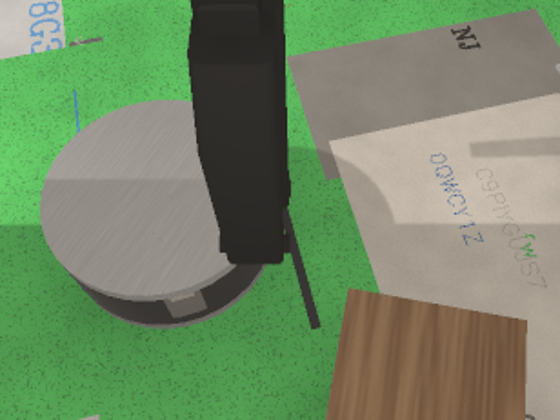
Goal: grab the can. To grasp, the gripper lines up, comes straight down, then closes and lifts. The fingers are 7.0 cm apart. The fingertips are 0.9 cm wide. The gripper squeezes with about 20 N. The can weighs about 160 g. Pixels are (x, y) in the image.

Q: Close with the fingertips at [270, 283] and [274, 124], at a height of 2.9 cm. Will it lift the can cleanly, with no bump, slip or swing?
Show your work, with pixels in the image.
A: Way in: clear.
The fingers overlap it by 0.6 cm from their tips.
They only catch its edge, so the first finger pushes it aside.
Answer: No
